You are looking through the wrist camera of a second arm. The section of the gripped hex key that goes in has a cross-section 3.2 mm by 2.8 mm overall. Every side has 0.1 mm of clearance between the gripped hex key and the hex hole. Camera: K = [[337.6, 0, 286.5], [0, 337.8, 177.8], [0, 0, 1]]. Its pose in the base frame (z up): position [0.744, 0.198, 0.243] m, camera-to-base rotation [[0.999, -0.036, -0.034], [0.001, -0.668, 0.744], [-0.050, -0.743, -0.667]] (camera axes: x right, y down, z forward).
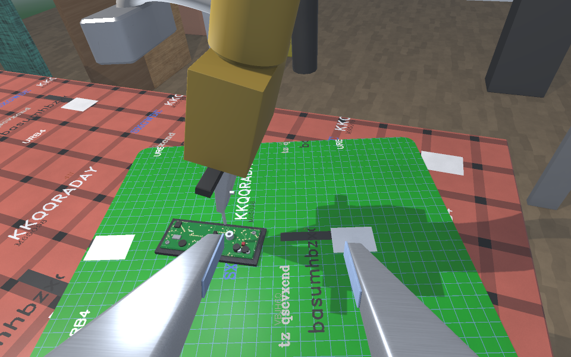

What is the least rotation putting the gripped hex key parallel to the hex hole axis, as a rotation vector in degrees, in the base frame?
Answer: [3, -1, 0]
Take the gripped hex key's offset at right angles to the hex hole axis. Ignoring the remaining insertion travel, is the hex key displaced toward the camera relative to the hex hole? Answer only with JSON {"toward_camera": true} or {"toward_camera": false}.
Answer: {"toward_camera": true}
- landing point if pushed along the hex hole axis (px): (228, 237)
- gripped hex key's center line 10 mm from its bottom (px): (223, 215)
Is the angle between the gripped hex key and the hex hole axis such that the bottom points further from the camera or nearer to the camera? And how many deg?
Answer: 3° nearer
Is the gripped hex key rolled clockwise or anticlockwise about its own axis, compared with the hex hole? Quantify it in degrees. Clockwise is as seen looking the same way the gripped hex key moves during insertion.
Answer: Unclear from this view: probably between 69° clockwise and 19° anticlockwise. I'd look again from closer, or from another side.
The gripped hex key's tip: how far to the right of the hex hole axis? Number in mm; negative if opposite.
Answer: -1.1
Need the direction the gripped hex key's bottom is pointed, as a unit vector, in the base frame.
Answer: [-0.02, -0.06, -1.00]
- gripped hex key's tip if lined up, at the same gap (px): (225, 219)
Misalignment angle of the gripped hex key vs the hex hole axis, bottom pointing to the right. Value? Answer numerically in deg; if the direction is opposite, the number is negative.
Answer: -2
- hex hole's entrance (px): (229, 233)
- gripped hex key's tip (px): (225, 223)
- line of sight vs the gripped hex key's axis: 45°
